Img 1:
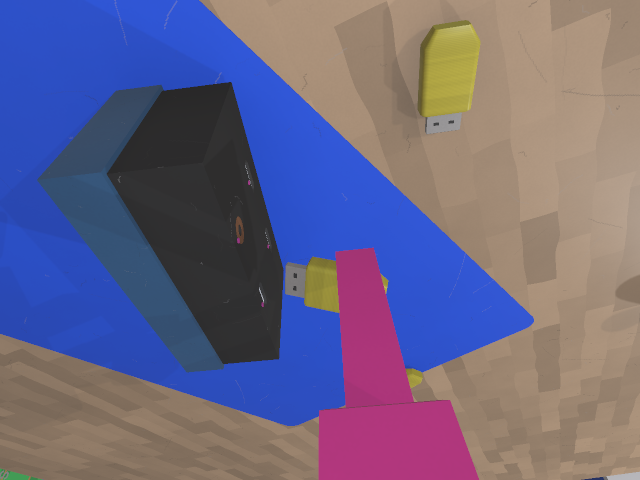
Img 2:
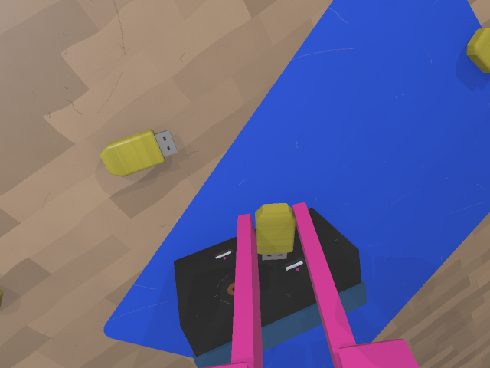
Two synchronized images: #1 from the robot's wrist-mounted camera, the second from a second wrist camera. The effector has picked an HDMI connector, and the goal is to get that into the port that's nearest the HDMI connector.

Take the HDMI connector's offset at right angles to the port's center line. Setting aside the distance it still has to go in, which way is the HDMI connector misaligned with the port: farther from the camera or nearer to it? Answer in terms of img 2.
Nearer

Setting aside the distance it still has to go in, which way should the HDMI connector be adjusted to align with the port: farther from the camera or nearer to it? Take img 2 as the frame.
Farther

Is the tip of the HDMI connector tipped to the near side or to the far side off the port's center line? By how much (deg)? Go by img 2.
15° to the far side

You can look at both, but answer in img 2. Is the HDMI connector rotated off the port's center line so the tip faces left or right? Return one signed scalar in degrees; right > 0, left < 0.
-10

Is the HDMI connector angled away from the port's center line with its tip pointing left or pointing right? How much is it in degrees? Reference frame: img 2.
10° left

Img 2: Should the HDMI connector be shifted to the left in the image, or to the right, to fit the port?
It should be shifted to the right.

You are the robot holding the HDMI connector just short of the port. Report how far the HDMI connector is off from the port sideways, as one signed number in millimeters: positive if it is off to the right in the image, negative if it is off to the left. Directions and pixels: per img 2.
-10 mm

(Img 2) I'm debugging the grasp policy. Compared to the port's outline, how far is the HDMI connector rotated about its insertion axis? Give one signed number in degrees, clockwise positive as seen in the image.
17°

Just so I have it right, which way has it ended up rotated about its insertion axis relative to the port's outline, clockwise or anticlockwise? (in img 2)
Clockwise
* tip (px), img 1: [286, 277]
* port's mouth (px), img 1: [263, 294]
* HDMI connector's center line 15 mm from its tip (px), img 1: [322, 284]
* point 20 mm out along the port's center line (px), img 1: [308, 290]
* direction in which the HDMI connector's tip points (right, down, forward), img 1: [-0.97, -0.17, 0.18]
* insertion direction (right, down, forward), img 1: [-0.99, 0.10, 0.05]
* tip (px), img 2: [274, 256]
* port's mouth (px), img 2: [293, 264]
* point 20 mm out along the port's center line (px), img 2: [288, 238]
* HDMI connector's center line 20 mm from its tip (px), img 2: [274, 234]
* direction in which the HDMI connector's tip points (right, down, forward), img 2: [0.05, 0.75, 0.66]
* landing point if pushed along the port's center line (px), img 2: [278, 271]
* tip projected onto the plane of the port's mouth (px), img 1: [257, 280]

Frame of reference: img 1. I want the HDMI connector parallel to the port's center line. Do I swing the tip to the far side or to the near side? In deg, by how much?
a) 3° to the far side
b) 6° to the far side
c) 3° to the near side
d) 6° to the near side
d

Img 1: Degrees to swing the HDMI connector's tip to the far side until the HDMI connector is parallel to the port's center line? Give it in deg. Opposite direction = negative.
-6
